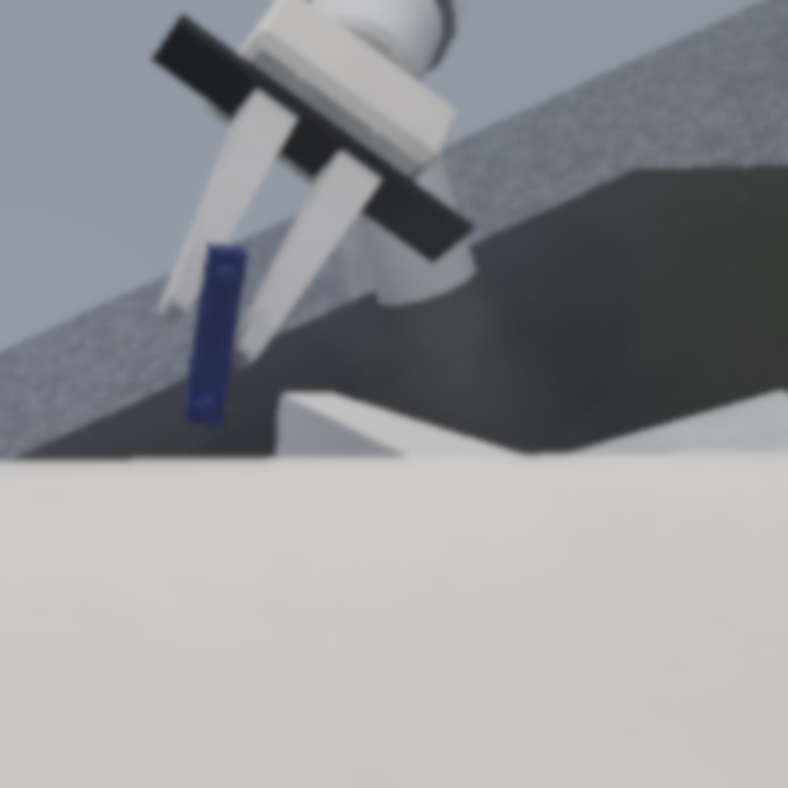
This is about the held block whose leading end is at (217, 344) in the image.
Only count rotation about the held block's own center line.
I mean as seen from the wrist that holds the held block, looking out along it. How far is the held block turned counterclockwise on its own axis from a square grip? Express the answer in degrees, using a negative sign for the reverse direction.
-29

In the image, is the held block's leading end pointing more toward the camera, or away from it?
toward
